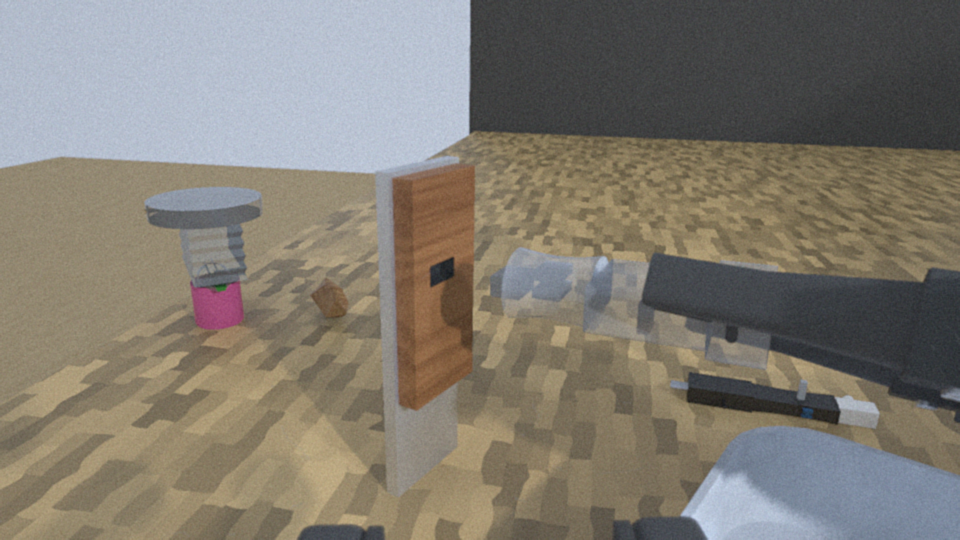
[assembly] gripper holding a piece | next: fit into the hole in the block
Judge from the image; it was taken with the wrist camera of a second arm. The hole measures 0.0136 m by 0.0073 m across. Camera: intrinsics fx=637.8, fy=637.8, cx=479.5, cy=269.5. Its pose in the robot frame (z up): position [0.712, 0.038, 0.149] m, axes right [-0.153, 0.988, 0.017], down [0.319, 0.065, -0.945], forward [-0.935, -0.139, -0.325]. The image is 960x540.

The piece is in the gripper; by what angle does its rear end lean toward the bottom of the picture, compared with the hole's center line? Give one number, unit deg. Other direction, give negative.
-5

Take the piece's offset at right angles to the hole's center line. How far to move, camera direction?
5.6 mm away from the camera.

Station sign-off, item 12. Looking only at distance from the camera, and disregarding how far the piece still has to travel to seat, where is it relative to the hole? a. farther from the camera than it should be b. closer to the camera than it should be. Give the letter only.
b
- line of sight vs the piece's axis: 68°

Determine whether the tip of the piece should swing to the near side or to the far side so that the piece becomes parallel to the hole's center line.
far side

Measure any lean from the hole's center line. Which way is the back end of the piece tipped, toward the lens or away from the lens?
Away from the lens
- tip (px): (498, 280)
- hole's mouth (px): (442, 271)
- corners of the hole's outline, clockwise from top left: (429, 266), (454, 255), (454, 276), (429, 288)

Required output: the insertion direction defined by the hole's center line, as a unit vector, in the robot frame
[-0.40, -0.91, 0.00]

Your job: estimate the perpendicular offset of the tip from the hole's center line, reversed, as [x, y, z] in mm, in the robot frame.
[-4.2, 1.9, -3.4]
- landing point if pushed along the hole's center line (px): (433, 265)

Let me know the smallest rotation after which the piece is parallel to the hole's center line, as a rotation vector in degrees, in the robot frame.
[-2, 1, -8]

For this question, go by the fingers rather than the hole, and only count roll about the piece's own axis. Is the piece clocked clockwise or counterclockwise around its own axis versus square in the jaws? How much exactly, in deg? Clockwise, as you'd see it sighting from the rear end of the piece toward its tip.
counterclockwise, 26°
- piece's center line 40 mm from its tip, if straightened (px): (626, 309)

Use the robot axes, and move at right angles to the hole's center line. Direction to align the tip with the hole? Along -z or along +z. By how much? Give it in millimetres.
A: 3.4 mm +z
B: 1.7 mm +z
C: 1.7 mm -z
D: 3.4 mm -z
D
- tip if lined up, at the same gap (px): (505, 286)

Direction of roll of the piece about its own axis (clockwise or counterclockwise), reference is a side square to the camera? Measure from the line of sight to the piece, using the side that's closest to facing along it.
counterclockwise
